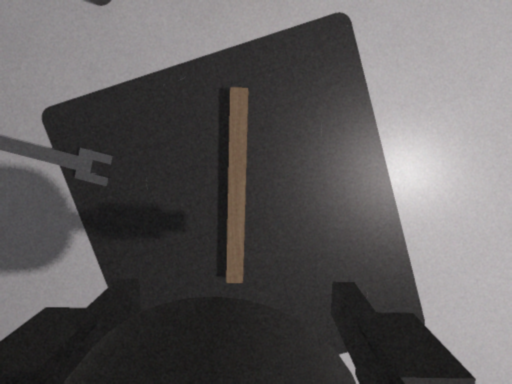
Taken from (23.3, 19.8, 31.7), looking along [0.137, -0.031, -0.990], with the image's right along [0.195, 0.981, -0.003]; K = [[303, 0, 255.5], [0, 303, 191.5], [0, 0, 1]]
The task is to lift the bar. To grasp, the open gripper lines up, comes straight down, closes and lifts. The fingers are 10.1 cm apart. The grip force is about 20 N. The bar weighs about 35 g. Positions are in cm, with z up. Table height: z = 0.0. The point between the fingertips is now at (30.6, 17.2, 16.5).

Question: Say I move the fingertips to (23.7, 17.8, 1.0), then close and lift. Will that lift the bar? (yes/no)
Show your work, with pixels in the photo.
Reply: Open fingertips: (187, 155) and (287, 157)
Their height above the table: 1.0 cm
Way in: clear.
The fingers overlap it by 0.8 cm from their tips.
Width at the pads: 1.6 cm
Once gripped, the pads press on it head-on.
Weight: about 35 g
Center of mass: (237, 188), 3.3 cm horizontally from the middle of where it's gripped
The pads can hold that.
Answer: yes

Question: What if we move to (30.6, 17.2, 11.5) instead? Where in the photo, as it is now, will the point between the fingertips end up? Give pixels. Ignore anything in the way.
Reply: (240, 260)

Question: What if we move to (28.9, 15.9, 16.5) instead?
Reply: (204, 269)

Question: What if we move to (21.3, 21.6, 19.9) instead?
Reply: (292, 86)

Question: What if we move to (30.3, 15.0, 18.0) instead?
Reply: (187, 311)
